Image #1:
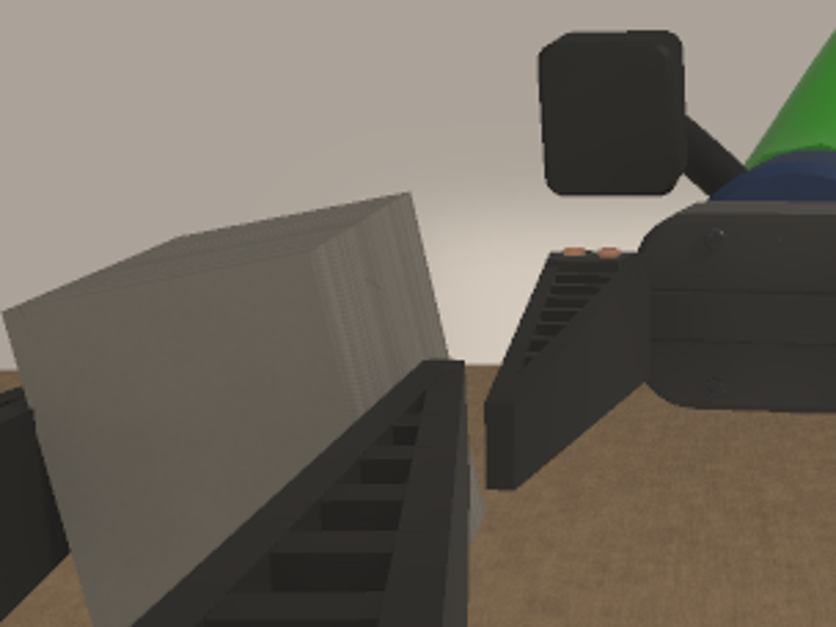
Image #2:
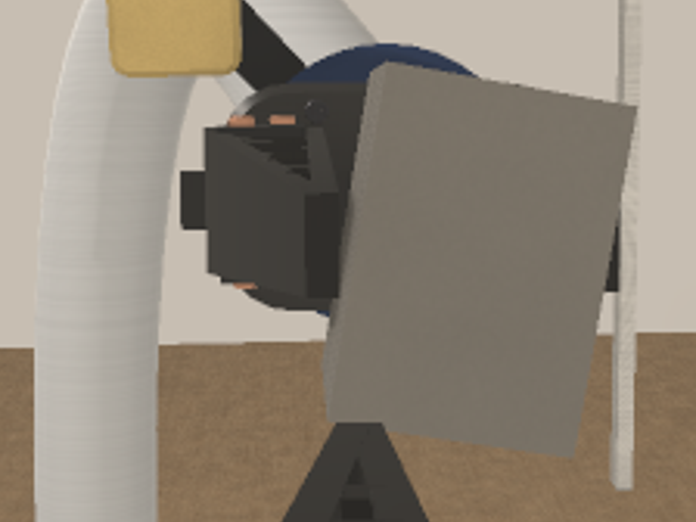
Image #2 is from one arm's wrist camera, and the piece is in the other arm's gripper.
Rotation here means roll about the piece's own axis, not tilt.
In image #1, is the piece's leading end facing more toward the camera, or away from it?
Away
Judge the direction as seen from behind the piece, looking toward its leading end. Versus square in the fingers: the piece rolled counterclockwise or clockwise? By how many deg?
Counterclockwise, 10°
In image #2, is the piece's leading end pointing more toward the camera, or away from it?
Toward
